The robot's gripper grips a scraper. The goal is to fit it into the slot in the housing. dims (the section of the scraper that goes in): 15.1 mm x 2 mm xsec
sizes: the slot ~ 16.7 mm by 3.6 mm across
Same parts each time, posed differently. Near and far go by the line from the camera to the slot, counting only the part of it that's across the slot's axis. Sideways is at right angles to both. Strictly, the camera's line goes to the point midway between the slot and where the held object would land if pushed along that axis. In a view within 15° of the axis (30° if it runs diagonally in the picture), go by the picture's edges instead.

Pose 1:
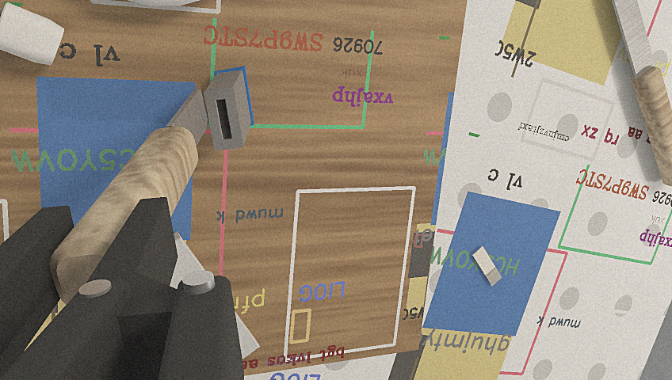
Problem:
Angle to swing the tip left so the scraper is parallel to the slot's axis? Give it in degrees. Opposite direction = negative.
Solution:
0
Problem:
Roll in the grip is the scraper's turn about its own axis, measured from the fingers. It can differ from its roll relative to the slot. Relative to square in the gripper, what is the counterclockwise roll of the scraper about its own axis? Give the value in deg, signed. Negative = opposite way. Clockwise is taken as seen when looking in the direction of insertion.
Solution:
+4
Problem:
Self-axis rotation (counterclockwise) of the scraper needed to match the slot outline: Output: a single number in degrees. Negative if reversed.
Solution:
-2
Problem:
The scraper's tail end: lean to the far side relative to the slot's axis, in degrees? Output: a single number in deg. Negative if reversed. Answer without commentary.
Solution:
0

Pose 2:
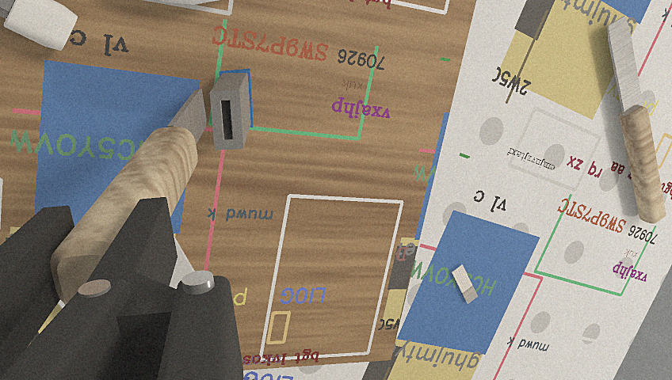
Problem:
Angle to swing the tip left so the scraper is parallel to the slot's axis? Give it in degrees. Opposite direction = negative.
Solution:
0
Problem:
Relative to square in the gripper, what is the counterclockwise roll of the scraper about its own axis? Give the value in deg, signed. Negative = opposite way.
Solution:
0
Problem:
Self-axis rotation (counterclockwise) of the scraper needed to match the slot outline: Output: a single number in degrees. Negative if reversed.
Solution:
-4
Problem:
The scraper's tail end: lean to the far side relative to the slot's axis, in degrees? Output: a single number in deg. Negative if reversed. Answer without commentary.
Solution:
0

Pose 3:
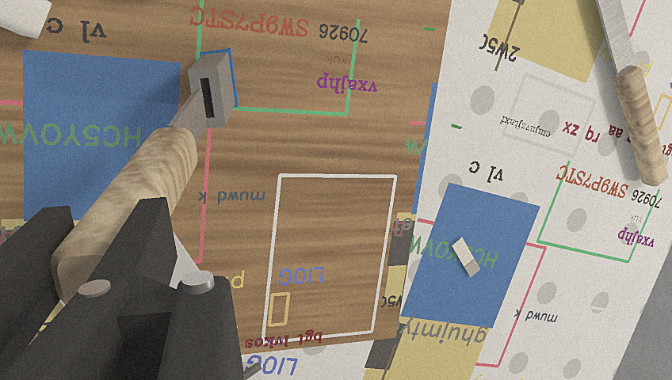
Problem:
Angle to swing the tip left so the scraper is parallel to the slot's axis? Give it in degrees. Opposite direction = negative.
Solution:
0
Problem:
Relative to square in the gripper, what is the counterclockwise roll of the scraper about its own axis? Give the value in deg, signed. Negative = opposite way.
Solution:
0
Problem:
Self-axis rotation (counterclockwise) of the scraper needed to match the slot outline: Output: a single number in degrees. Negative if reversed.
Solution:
0
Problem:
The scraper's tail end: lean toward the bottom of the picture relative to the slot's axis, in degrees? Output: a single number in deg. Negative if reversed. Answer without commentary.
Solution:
0

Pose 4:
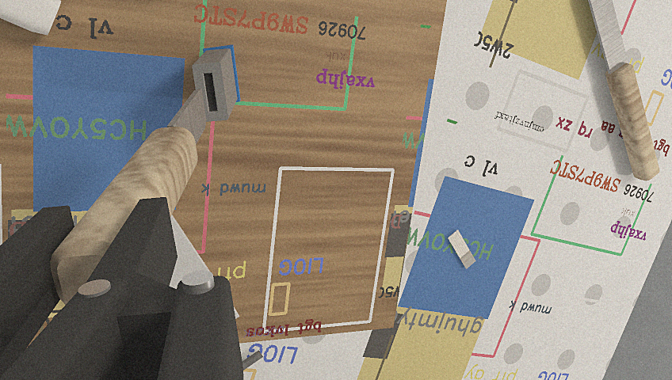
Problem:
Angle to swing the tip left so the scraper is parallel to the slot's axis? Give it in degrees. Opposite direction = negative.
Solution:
0
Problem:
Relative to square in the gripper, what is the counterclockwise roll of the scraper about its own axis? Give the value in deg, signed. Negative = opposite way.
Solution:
0
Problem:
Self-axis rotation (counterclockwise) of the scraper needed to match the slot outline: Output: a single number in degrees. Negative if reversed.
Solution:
0
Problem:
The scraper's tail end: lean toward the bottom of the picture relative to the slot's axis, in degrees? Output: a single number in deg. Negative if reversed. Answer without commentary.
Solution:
0
